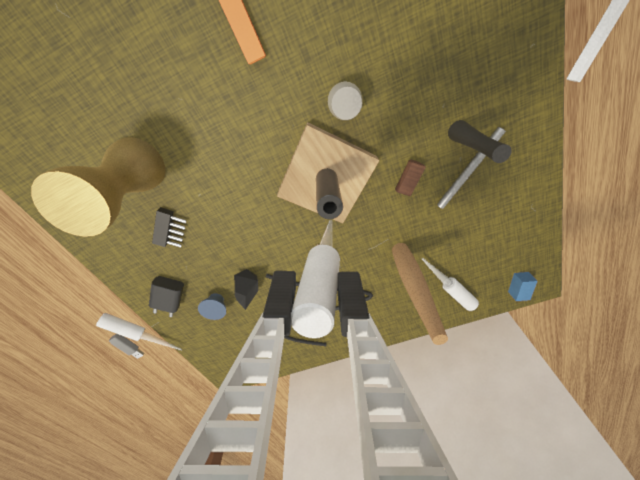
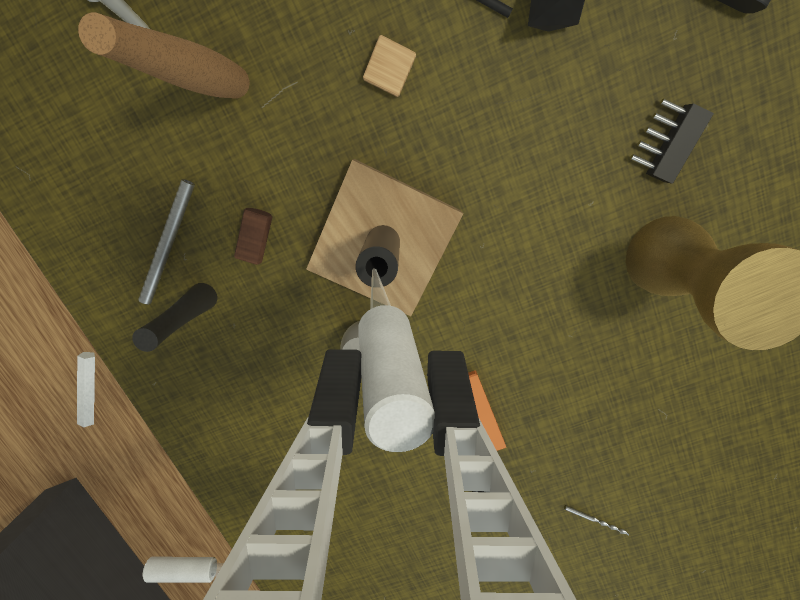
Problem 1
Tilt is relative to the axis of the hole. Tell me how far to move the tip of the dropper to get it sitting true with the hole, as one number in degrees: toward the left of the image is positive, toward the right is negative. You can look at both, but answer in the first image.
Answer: 6°
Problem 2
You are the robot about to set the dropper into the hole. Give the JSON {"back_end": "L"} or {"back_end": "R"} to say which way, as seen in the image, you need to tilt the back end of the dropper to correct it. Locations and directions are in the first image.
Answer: {"back_end": "R"}
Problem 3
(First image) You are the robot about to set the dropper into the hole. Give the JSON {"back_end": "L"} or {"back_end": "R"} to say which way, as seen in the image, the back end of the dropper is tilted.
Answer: {"back_end": "L"}
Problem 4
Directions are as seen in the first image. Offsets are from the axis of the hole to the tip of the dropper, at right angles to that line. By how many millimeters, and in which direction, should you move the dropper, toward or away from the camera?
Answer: 2.6 mm toward the camera
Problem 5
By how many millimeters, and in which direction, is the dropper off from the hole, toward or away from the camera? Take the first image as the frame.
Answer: 2.6 mm away from the camera
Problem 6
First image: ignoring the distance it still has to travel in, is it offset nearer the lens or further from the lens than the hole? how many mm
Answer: further from the lens, 2.6 mm
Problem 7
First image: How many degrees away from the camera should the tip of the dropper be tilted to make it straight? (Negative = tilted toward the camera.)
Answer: -7°
